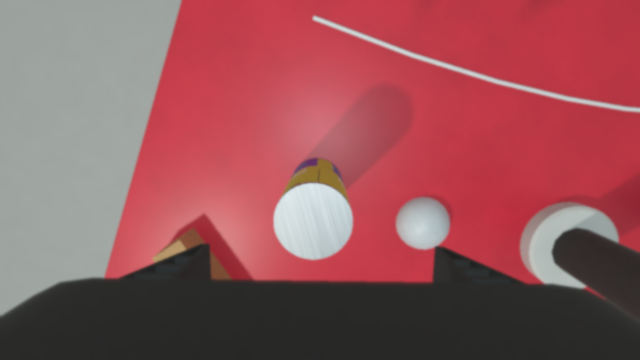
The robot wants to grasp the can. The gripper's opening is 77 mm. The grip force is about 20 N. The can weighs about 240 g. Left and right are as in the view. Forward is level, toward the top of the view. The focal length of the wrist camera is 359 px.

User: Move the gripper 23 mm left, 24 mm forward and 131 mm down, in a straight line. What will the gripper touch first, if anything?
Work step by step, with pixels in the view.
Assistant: Path of the gripper's tip: (321, 264) to (288, 153)
Height above the table: 248 mm to 118 mm
Nothing is in the way.
Answer: Nothing

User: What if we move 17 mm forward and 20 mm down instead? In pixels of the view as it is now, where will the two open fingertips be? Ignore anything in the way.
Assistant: (224, 200) and (420, 202)

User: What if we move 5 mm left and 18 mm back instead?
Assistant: (200, 309) and (417, 312)

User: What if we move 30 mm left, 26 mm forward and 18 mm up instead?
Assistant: (81, 204) and (351, 207)

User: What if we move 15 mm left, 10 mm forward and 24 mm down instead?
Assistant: (191, 215) and (380, 218)
